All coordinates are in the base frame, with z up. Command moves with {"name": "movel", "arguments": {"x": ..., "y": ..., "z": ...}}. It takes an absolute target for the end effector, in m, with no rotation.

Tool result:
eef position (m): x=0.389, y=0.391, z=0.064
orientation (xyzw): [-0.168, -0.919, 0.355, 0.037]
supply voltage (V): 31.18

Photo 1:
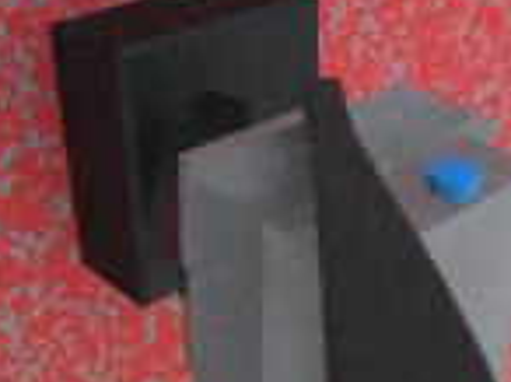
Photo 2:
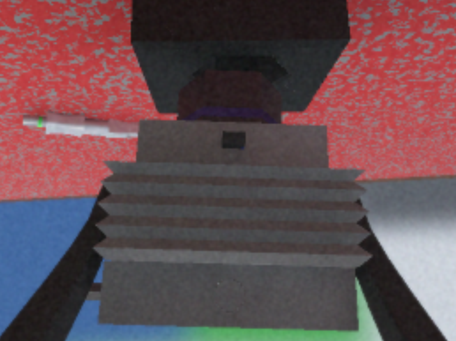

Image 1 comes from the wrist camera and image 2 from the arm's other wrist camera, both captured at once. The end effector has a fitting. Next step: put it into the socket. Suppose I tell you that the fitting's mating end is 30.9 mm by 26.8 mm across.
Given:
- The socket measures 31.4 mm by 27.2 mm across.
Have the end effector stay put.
{"name": "movel", "arguments": {"x": 0.389, "y": 0.391, "z": 0.064}}
